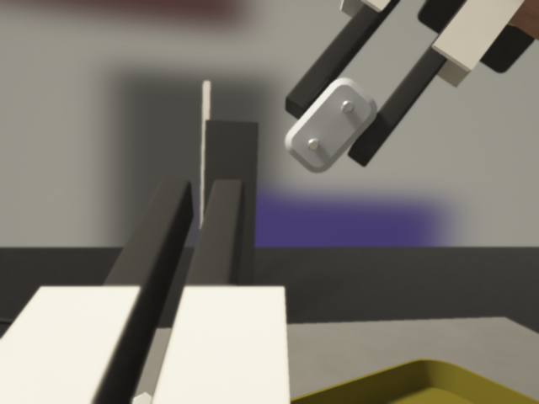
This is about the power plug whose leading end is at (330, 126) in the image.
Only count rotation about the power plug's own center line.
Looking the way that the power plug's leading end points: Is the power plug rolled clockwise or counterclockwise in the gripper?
counterclockwise
